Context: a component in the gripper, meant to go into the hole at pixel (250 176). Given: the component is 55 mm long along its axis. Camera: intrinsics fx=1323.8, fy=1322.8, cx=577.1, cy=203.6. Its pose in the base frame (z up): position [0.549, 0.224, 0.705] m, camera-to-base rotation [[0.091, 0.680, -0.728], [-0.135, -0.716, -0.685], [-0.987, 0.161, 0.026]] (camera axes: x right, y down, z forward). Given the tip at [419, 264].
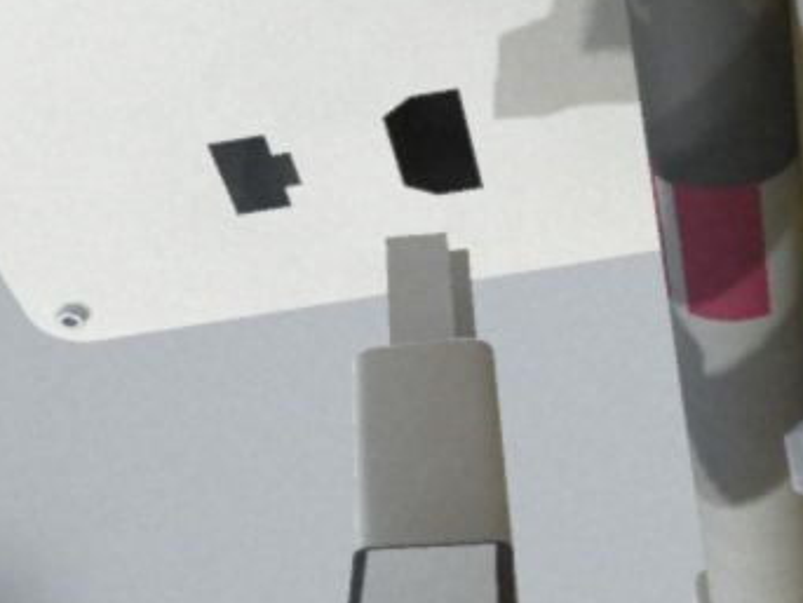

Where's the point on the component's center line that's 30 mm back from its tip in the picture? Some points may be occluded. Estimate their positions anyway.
[435, 514]
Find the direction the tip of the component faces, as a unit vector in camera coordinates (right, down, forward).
[-0.12, -0.79, 0.61]
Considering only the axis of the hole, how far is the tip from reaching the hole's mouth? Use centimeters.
2.09 cm
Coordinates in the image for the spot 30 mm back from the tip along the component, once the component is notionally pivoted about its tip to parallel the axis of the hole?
[421, 490]
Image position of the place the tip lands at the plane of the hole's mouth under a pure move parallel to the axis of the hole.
[419, 142]
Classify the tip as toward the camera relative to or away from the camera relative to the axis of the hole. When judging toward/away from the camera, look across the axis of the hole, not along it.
toward
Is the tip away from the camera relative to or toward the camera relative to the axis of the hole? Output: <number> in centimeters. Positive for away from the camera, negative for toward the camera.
-0.73
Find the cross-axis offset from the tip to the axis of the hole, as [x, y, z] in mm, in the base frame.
[0.0, -0.9, 21.3]
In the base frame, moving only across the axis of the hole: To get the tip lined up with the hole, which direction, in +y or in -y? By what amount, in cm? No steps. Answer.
-y, 0.09 cm
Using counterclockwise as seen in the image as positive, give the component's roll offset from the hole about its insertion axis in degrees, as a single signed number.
-8
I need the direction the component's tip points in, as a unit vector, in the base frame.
[-0.99, 0.16, 0.01]
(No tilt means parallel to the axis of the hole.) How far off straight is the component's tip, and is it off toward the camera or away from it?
9°, toward the camera
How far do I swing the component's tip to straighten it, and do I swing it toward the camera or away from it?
9°, away from the camera
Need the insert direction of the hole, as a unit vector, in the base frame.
[-1.00, 0.00, 0.00]
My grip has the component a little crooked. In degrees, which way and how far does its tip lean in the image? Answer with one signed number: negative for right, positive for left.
3°
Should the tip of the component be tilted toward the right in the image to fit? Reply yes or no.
yes
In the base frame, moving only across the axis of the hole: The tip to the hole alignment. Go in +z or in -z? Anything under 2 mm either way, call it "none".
+z
